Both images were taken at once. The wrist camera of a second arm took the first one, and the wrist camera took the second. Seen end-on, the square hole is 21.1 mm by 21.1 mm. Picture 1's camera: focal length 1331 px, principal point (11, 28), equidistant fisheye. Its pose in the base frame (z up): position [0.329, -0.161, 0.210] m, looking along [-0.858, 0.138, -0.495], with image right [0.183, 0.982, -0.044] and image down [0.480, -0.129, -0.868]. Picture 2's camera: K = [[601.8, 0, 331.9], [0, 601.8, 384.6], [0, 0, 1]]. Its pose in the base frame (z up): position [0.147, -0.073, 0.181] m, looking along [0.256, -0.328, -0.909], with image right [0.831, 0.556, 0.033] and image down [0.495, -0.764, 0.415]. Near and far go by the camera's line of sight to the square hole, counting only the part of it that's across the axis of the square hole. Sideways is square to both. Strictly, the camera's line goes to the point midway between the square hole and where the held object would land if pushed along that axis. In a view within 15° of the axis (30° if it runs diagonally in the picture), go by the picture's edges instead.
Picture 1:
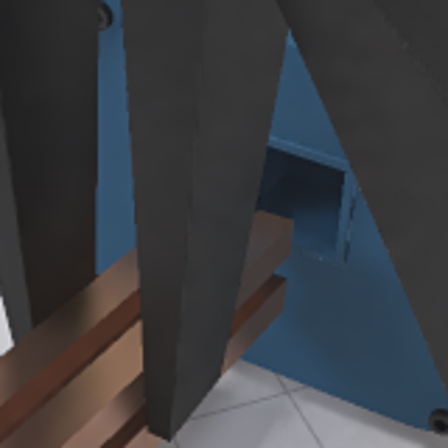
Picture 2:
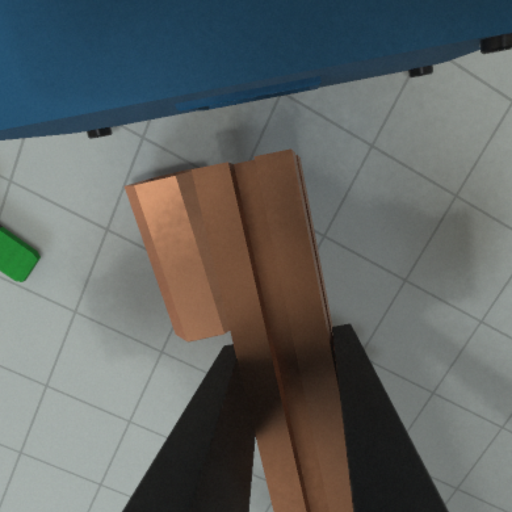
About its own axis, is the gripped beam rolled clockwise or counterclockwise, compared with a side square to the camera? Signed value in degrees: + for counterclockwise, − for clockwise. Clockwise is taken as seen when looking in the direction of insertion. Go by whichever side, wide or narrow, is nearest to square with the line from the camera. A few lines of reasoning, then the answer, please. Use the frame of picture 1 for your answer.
Across its tip, its midline runs from (196, 236) to (288, 266)
Square to the camera, that would run from (206, 214) to (277, 288)
So it's rolled about 34° counterclockwise
=> 34

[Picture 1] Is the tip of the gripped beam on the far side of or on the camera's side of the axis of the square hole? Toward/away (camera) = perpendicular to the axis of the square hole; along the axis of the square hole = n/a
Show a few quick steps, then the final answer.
Picture 1: tip at (242, 251), square hole at (291, 198)
Picture 2: tip at (249, 163), square hole at (255, 99)
Let g be the gap along the axis, d the offset away from picture 1's camera, and s the offset to the right in picture 1
s ≈ -0.6 mm
In picture 1 it looks 13.8 mm out along the axis: 0.67 g + 0.74 d = 13.8
In picture 2 it looks 11.6 mm out along the axis: 1.0 g + 0.03 d + 0.01 s = 11.6
Solving: g = 11.4 mm, d = 8.4 mm
=> Far side

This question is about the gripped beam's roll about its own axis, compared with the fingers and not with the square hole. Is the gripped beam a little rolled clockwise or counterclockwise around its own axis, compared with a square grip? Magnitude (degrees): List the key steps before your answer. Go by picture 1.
Across its tip, its midline runs from (196, 236) to (288, 266)
Square in the fingers, that would run from (196, 234) to (288, 268)
So it's rolled about 3° counterclockwise
=> Counterclockwise, 3 degrees

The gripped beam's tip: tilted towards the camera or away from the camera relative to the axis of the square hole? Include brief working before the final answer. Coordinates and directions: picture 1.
If it were straight, the gripped beam would be seen about 46° from end-on
It's seen about 37° from end-on
Its tail end leans 46 - 37 = 9° towards the camera, so its tip points away from the camera
=> Away
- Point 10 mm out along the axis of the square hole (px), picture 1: (268, 226)
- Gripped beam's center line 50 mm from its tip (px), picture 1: (107, 378)
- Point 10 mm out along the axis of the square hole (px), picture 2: (266, 154)
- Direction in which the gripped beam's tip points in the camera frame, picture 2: [-0.19, -0.94, -0.27]
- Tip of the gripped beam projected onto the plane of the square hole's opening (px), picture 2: (236, 103)
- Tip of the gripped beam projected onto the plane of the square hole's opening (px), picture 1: (268, 220)
